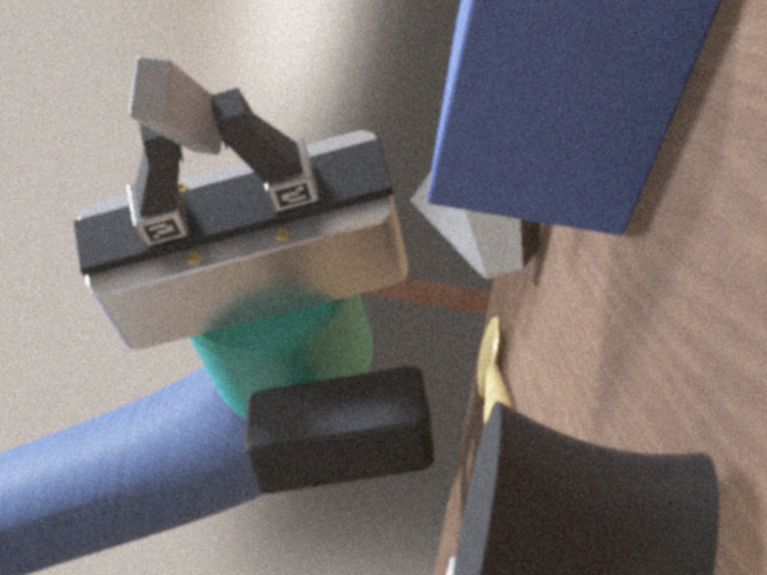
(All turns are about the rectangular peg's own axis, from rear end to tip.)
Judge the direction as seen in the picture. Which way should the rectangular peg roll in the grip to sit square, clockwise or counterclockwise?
Counterclockwise
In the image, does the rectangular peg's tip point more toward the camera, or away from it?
Toward
